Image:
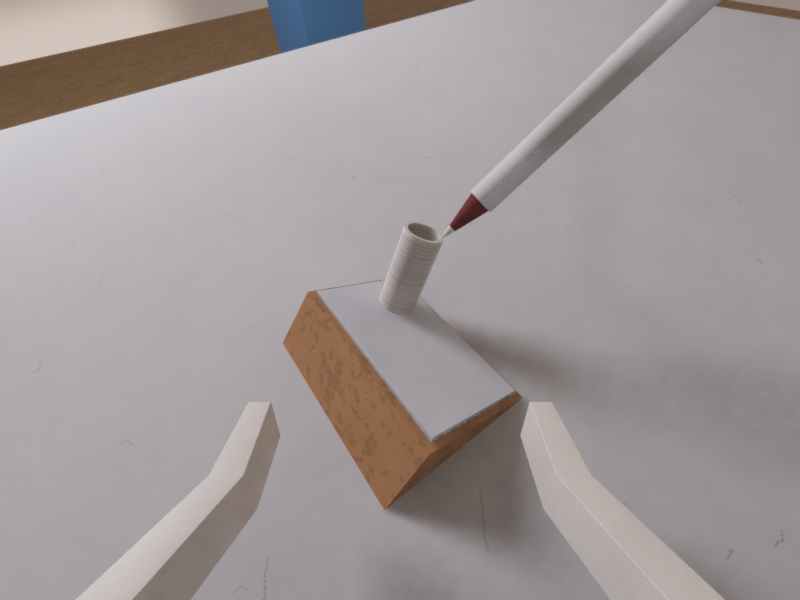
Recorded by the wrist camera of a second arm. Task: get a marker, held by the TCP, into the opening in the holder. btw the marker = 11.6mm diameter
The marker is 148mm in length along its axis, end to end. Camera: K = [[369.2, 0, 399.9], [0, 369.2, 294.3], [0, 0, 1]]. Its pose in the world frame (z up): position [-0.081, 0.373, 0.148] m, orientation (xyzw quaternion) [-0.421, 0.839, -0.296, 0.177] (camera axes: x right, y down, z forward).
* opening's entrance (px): x=424, y=231
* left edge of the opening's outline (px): x=408, y=225
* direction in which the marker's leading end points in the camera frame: [-0.69, 0.64, 0.33]
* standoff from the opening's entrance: 1.3 mm
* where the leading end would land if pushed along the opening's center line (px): x=442, y=239
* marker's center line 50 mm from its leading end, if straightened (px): x=496, y=110
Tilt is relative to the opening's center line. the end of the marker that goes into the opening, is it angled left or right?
left
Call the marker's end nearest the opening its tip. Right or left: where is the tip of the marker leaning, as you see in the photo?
left
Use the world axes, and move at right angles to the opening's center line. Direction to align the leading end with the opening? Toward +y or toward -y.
+y
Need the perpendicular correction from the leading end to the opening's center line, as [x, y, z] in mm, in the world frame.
[6.5, 4.5, 2.1]
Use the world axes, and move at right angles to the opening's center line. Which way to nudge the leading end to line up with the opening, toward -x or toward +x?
+x
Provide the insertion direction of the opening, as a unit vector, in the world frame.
[0.00, 0.43, -0.90]
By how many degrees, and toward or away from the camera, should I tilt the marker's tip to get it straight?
12.1 degrees, away from the camera.
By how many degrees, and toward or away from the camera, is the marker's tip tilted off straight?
12.1 degrees, toward the camera.
